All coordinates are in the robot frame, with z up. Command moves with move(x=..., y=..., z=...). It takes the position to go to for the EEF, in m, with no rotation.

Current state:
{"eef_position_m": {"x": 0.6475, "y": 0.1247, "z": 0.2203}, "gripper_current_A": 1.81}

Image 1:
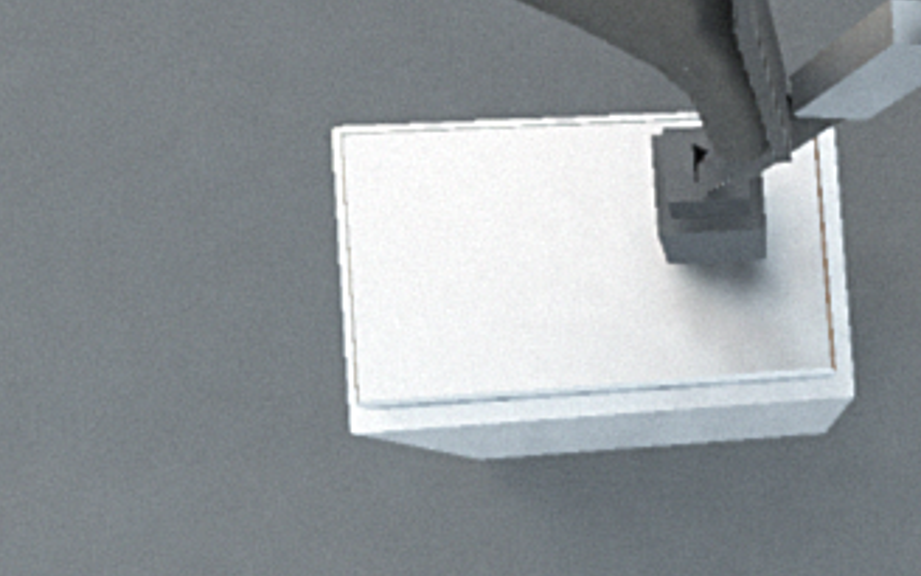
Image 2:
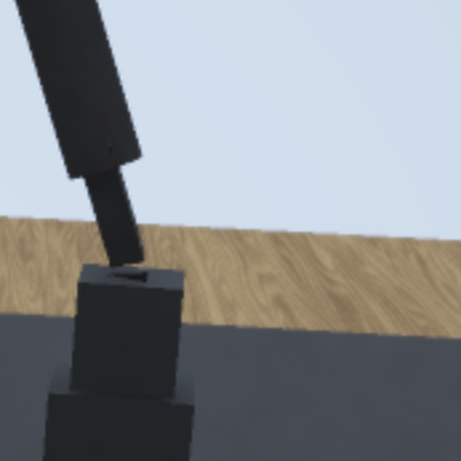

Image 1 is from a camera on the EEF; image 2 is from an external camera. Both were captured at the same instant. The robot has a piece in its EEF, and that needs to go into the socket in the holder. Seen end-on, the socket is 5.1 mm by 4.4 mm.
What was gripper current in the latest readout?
1.81 A
